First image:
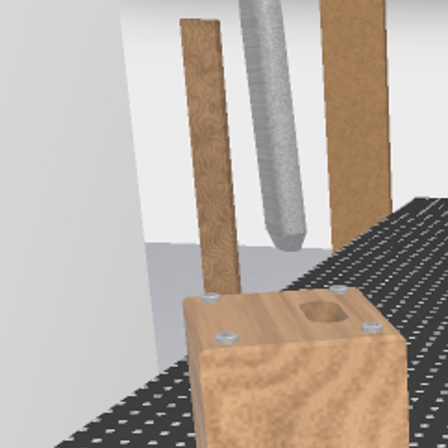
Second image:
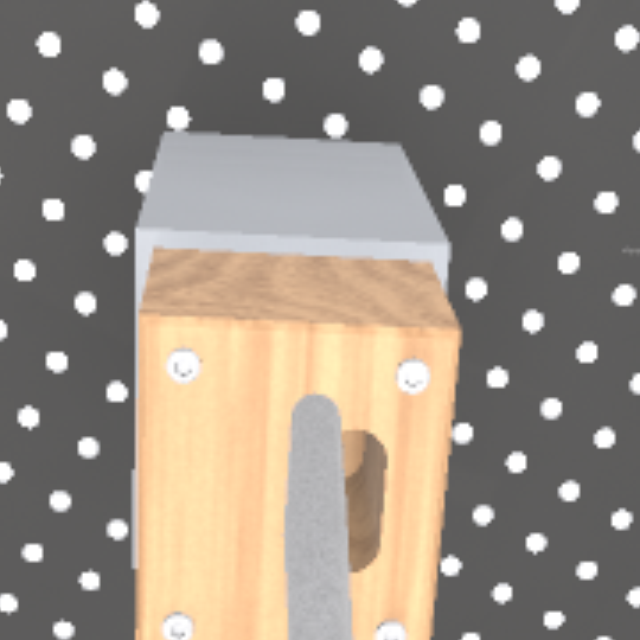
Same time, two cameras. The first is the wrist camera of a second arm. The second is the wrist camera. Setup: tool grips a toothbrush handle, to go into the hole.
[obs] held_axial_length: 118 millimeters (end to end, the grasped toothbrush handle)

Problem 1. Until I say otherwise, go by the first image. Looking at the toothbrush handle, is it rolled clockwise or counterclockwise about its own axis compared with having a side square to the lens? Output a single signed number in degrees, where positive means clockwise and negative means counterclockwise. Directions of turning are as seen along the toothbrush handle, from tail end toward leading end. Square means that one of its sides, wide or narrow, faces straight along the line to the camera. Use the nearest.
-14.5
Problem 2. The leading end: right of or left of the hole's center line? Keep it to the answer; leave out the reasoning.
Left
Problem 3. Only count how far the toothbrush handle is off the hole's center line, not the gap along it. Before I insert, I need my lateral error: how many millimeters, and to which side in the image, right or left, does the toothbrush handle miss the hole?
6.4 mm, left
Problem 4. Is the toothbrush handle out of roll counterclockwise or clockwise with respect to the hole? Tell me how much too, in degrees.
7.3° counterclockwise
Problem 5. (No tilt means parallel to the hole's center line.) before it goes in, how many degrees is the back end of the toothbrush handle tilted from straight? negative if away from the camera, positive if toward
-3.3°
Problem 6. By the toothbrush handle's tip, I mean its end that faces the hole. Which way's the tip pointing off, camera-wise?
Toward the camera.
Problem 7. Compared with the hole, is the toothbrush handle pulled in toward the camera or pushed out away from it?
Pushed out
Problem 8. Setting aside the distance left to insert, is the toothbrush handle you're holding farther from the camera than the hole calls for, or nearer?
Farther
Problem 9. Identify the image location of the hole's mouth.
[323, 311]
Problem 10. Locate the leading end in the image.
[288, 249]
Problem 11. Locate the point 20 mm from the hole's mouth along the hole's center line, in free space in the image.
[318, 215]
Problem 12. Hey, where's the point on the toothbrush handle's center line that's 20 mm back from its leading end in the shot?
[276, 152]
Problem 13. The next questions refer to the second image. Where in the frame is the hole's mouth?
[350, 502]
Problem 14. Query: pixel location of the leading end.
[319, 455]
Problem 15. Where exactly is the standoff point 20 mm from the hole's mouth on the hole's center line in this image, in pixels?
[360, 564]
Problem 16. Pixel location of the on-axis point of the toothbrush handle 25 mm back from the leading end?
[319, 520]
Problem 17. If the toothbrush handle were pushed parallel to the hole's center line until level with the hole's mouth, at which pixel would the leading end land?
[315, 424]
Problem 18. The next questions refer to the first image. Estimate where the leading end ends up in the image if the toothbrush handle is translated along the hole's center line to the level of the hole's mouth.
[291, 302]
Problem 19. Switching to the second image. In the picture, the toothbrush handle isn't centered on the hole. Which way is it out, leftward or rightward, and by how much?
Leftward, 3.0 mm
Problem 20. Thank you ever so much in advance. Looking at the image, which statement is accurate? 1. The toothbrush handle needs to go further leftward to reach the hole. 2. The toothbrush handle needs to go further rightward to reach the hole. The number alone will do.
2
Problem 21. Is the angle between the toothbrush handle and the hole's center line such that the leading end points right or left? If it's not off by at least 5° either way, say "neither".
neither
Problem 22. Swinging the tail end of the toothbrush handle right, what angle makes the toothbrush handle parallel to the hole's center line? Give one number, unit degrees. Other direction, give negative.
1.7
